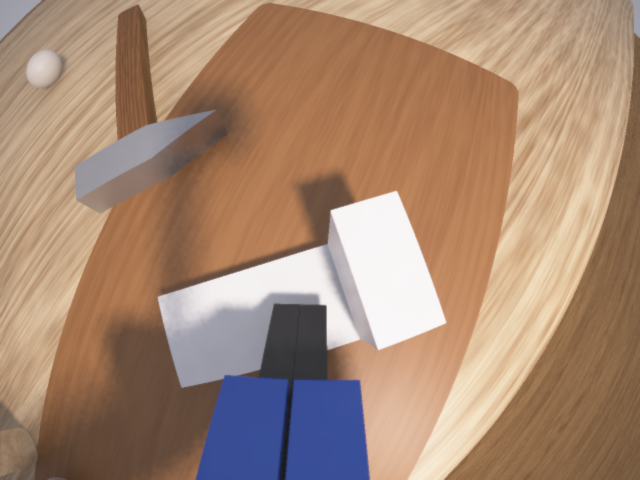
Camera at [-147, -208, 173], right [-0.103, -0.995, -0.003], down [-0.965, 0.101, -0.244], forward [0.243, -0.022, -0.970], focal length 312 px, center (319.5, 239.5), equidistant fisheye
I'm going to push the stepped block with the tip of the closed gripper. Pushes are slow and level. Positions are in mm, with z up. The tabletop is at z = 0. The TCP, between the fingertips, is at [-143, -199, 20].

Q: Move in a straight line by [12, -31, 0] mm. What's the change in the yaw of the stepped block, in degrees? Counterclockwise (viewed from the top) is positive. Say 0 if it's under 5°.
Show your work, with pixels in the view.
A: The push goes from [300, 309] to [360, 279].
In the view, it goes mostly right.
The center of mass is at [321, 297].
The push's line passes through the center of mass.
Pushing right, through the center of mass, slides it with almost no turn.
Answer: 0

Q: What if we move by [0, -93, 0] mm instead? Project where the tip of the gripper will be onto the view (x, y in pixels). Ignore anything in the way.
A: [474, 286]

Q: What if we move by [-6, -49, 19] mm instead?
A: [409, 308]

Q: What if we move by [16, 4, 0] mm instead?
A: [288, 278]

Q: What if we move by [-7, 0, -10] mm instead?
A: [303, 324]
